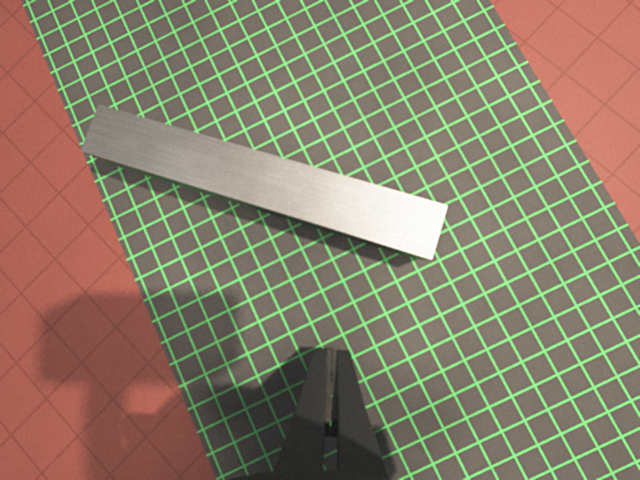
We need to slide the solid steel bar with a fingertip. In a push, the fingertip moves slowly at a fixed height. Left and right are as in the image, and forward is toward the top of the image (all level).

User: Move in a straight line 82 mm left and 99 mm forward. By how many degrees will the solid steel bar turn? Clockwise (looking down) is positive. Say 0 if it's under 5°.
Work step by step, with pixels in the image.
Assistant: The push goes from [331, 356] to [159, 138].
In the image, it goes mostly up.
The center of mass is at [261, 183].
The push's line passes left of the center of mass.
Pushing up, left of the center of mass, turns it clockwise.
Answer: 13
